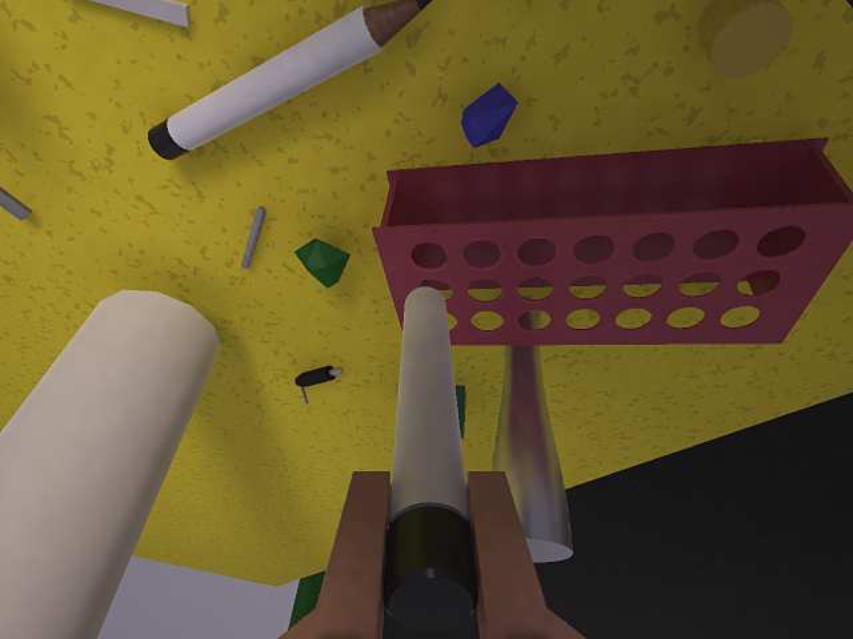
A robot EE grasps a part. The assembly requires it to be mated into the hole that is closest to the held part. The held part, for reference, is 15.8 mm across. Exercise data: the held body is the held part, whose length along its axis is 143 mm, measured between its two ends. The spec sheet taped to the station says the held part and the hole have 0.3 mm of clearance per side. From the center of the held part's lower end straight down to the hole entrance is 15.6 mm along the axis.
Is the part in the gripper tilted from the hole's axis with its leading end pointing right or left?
Left

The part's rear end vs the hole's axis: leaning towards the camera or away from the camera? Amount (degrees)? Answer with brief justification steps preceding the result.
If it were straight, the part would be seen about 47° from end-on
It's seen about 22° from end-on
Its rear end leans 47 - 22 = 25° towards the camera, so its leading end points away from the camera
Answer: 25 deg towards

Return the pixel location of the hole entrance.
(428, 257)

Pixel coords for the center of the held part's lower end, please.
(424, 281)

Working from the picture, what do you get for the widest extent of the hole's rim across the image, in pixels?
36

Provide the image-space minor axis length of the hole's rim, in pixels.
26

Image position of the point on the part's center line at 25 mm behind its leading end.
(425, 305)

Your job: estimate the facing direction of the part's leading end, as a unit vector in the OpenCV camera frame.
[0.00, -0.44, 0.90]

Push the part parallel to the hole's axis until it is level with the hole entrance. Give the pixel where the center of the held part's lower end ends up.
(428, 256)
